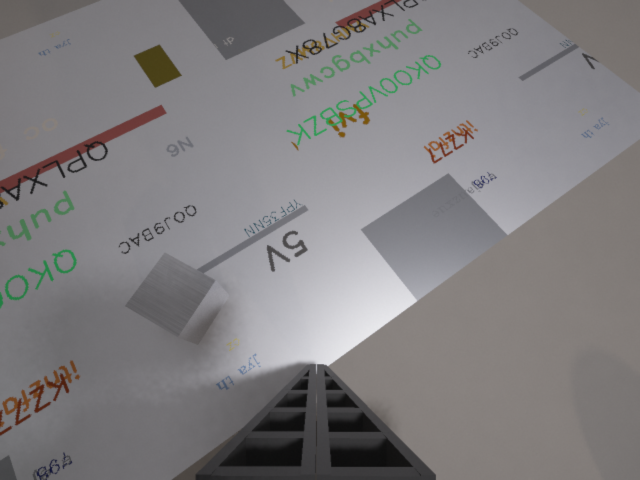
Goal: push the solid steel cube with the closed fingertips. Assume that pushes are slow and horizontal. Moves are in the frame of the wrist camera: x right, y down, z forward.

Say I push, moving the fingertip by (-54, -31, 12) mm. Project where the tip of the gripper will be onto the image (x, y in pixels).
(197, 298)

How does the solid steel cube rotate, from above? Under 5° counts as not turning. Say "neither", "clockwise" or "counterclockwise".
counterclockwise
